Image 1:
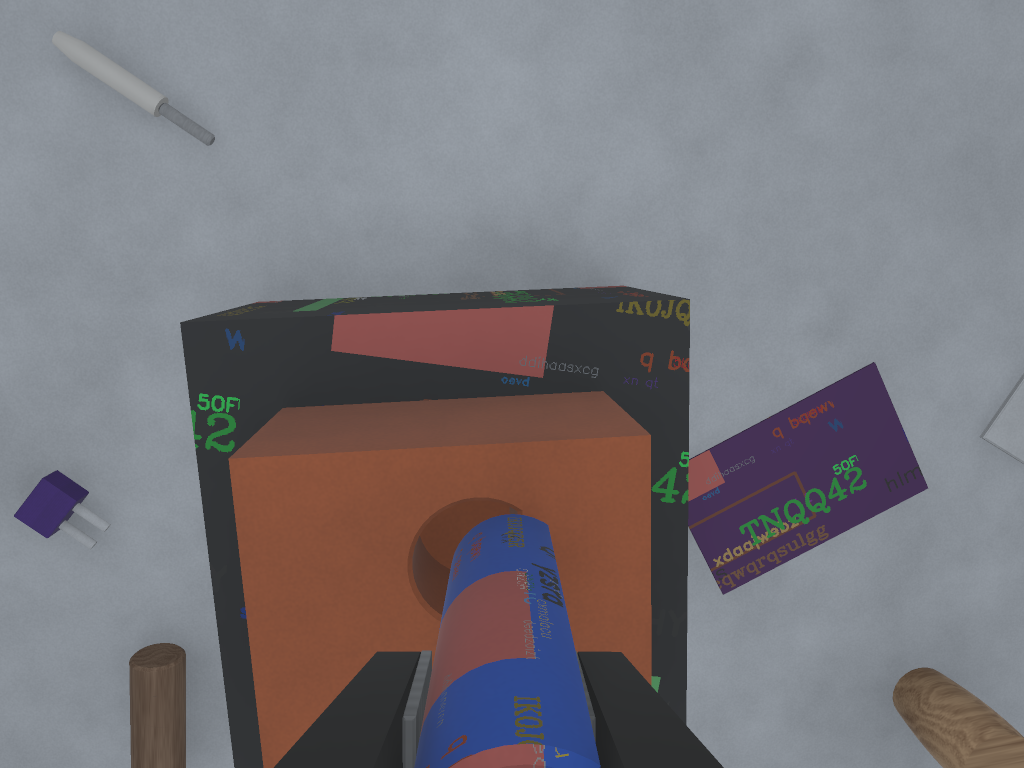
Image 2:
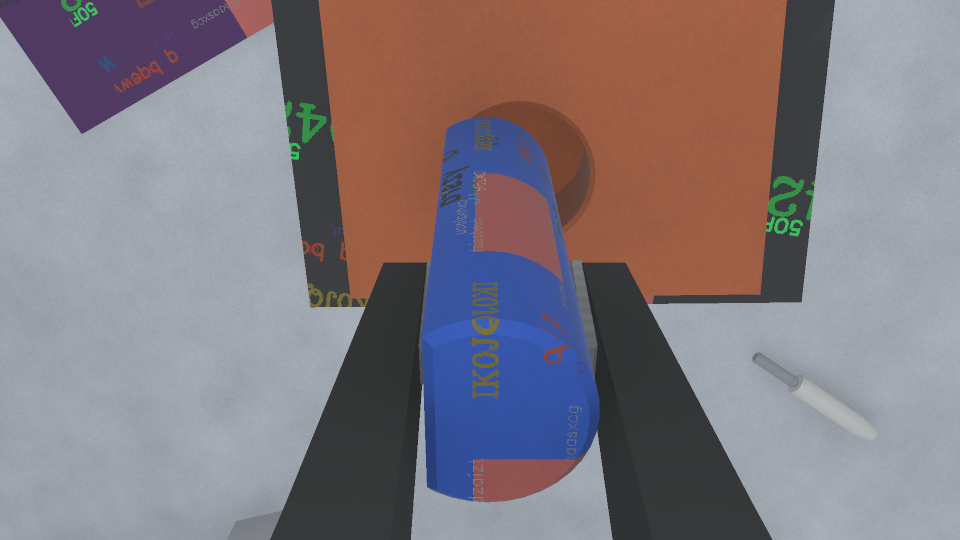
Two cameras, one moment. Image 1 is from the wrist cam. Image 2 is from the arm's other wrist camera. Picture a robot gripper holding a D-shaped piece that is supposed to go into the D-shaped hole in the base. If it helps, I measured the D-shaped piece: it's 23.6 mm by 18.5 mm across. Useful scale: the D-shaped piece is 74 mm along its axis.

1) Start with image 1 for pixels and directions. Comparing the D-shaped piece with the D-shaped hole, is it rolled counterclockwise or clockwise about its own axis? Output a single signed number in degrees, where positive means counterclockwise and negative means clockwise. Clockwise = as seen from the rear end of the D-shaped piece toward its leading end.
-2.5

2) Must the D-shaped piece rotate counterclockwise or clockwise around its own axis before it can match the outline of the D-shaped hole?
counterclockwise

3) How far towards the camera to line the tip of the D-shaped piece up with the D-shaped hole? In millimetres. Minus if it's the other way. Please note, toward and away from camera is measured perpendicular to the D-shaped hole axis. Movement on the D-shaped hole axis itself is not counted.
1.1

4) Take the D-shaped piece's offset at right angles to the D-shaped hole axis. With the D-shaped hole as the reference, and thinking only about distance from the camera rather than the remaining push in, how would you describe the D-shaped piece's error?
Further from the camera than the target

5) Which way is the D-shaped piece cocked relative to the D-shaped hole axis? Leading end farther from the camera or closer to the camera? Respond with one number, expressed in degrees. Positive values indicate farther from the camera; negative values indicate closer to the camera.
4.4
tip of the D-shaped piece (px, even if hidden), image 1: (512, 571)
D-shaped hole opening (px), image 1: (479, 565)
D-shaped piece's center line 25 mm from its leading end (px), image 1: (515, 630)
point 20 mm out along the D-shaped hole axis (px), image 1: (483, 616)
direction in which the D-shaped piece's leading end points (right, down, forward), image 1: [0.00, -0.12, 0.99]
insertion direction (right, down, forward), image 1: [-0.06, -0.18, 0.98]
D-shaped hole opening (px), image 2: (519, 176)
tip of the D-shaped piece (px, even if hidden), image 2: (484, 178)
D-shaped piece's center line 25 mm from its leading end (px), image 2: (485, 233)
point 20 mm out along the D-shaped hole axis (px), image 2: (516, 210)
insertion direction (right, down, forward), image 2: [0.07, -0.38, 0.92]
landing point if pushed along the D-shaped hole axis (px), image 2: (485, 174)
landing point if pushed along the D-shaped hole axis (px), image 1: (511, 566)

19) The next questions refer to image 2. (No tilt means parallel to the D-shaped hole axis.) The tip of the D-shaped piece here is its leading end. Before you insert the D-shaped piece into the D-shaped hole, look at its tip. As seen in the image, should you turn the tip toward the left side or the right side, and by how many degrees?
The right side, 4.3 degrees

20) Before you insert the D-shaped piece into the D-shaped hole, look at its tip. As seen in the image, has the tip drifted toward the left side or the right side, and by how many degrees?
The left side, 4.3 degrees
